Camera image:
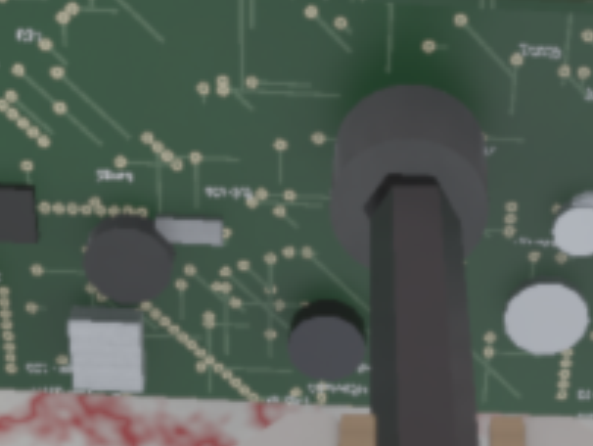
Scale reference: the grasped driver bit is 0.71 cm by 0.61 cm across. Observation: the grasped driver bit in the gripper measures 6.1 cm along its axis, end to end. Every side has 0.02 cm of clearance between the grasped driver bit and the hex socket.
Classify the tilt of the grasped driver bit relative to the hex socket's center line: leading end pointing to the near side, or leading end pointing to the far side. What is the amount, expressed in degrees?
far side, 1 degree
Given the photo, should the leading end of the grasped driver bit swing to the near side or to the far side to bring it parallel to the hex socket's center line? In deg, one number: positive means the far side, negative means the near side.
-1
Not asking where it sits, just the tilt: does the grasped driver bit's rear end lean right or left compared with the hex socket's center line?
right
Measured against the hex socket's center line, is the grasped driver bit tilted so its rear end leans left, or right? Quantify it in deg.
right, 2 degrees
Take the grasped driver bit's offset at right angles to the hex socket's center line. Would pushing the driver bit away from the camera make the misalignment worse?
No
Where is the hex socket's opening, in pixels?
[409, 210]
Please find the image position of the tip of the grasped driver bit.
[415, 218]
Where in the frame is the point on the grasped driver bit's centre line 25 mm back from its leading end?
[423, 404]
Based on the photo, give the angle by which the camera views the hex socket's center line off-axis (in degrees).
30 degrees
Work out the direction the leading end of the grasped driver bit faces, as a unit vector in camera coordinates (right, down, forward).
[-0.02, -0.62, 0.79]
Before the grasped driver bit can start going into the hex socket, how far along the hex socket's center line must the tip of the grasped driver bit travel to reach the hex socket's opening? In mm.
6.9 mm
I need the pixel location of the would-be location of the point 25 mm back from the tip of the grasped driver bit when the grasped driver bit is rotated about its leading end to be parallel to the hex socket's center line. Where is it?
[411, 409]
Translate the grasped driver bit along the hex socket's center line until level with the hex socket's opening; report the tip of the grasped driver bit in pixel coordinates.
[415, 174]
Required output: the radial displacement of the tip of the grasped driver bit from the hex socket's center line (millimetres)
3.3 mm
